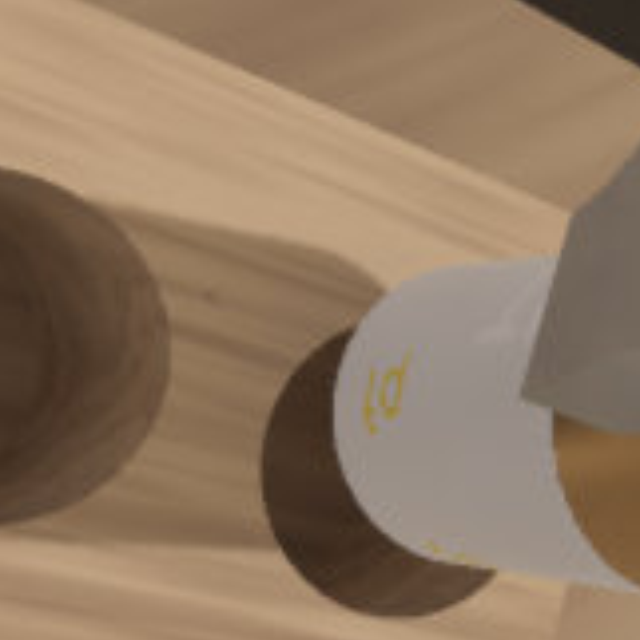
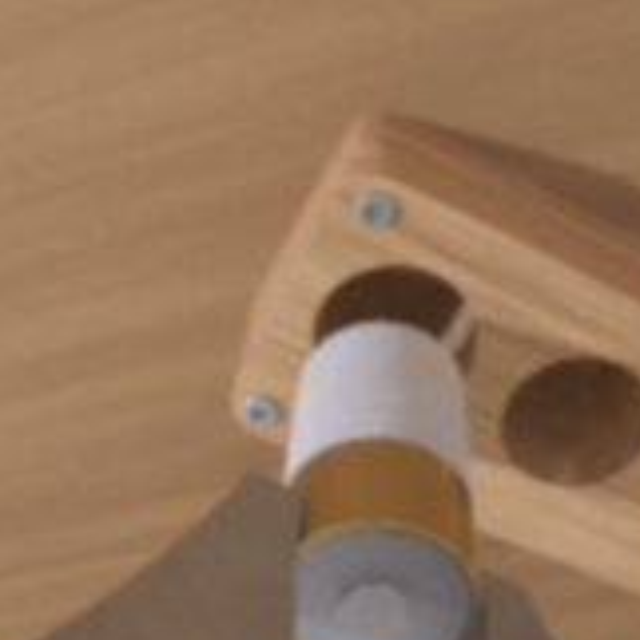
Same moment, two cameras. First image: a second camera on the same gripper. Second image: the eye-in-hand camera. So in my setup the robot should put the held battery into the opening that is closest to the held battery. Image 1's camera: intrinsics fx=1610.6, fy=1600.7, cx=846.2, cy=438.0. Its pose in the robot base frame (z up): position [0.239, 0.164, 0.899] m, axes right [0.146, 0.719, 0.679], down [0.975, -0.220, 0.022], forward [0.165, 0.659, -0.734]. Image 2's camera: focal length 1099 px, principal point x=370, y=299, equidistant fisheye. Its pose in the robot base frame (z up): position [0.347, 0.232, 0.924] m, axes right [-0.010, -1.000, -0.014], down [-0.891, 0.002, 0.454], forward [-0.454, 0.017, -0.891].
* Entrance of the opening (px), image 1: x=409, y=467
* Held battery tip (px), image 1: x=472, y=414
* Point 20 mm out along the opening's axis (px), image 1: x=527, y=476
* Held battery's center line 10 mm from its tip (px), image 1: x=536, y=416
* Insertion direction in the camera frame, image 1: [-0.68, -0.02, 0.73]
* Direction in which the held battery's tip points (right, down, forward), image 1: [-0.69, -0.03, 0.72]
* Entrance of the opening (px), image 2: x=394, y=339
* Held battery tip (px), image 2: x=381, y=393
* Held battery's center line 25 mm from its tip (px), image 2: x=378, y=485
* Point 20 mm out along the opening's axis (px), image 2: x=395, y=404
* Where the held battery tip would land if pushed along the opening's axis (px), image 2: x=381, y=363
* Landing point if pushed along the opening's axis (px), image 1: x=420, y=413
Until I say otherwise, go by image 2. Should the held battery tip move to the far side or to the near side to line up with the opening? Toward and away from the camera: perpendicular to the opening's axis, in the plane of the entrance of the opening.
Near side
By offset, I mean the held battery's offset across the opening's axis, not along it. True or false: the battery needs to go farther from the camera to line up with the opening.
False
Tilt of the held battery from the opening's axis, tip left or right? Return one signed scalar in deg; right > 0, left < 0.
1
